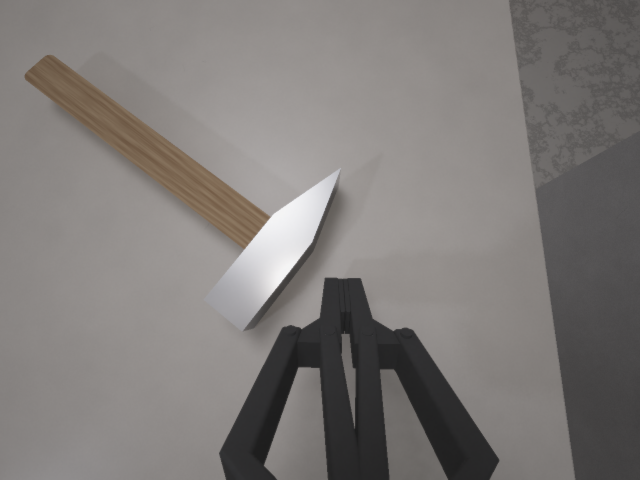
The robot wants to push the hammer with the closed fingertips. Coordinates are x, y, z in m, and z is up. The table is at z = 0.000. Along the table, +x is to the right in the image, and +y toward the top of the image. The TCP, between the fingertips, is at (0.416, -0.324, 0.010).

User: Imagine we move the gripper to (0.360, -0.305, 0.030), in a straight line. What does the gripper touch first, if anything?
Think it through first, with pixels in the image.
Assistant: Path of the gripper's tip: (342, 289) to (226, 244)
Height above the table: 0.010 m to 0.030 m
After 0.018 m, a finger hits the hammer at (293, 266).
Answer: The hammer

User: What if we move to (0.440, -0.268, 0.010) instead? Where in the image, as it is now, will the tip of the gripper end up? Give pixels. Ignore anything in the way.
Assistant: (383, 188)

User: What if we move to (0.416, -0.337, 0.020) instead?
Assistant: (344, 314)
